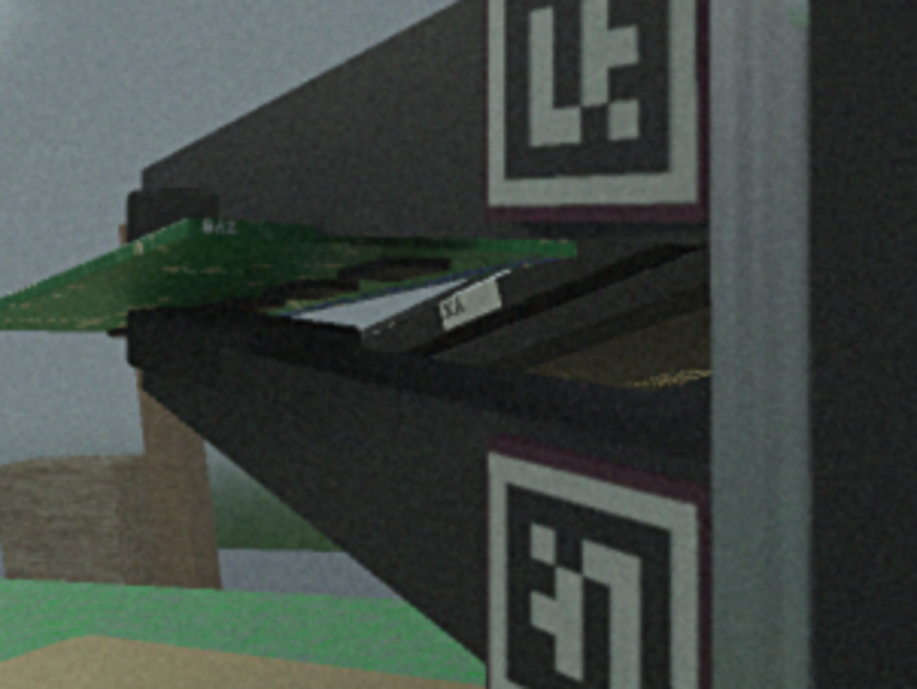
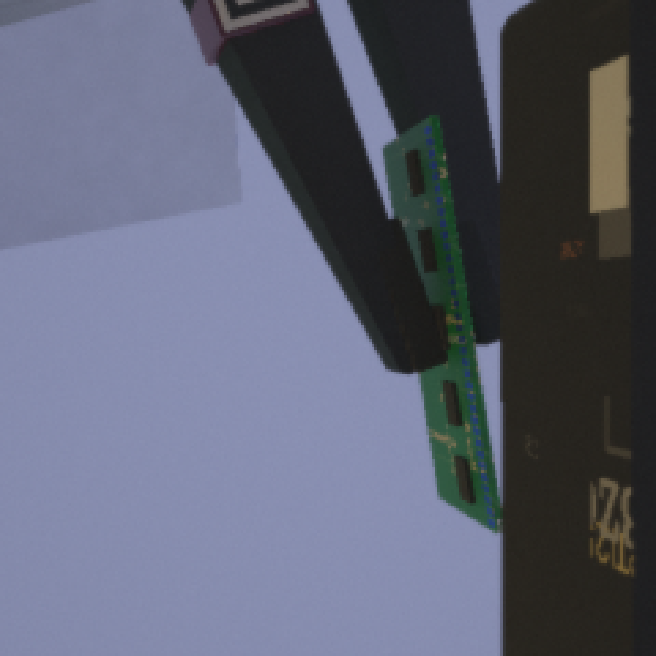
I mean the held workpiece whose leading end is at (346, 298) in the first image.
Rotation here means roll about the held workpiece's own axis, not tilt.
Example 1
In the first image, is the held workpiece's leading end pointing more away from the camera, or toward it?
Away

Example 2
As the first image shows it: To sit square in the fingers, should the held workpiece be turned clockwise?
Yes

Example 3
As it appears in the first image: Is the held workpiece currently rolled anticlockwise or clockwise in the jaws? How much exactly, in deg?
11° anticlockwise

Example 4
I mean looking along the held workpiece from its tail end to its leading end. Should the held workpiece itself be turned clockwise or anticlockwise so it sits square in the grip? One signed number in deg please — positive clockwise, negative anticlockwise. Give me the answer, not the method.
11
